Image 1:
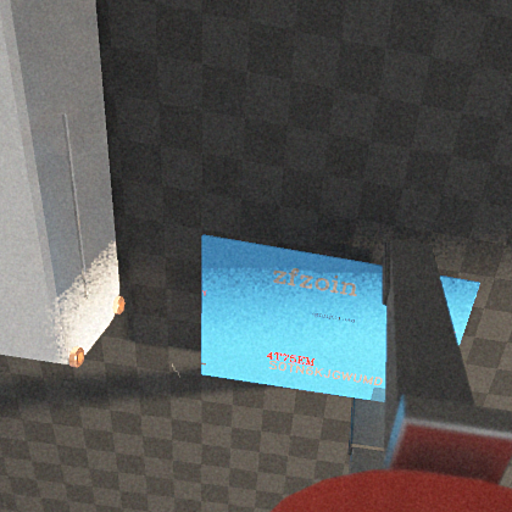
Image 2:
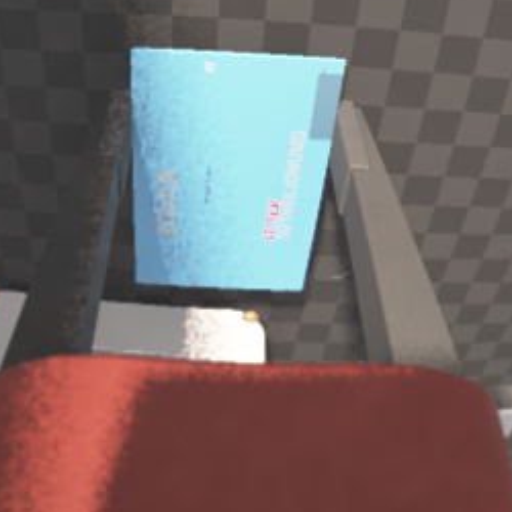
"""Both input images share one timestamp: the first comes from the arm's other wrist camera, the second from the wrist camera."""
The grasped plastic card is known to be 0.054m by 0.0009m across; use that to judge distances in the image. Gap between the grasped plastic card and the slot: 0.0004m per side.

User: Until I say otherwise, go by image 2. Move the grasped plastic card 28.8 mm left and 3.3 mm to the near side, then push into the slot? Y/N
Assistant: Yes. It's already straight, so go ahead.
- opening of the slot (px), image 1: (76, 215)
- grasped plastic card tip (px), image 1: (201, 310)
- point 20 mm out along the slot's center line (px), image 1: (147, 227)
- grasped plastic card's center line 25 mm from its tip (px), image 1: (277, 322)
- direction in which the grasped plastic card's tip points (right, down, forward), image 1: [-0.98, -0.16, -0.08]
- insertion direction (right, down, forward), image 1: [-0.98, -0.16, -0.08]
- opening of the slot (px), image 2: (133, 353)
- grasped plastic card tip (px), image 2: (219, 286)
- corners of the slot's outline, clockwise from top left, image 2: (61, 344), (208, 357), (208, 361), (60, 348)
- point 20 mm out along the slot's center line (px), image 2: (131, 319)
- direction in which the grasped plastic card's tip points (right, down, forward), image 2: [-0.04, 0.82, 0.57]
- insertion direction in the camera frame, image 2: [-0.04, 0.82, 0.57]
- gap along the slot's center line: 34.3 mm
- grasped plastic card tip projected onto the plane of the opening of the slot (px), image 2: (213, 348)
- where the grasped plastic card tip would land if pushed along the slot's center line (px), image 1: (94, 292)
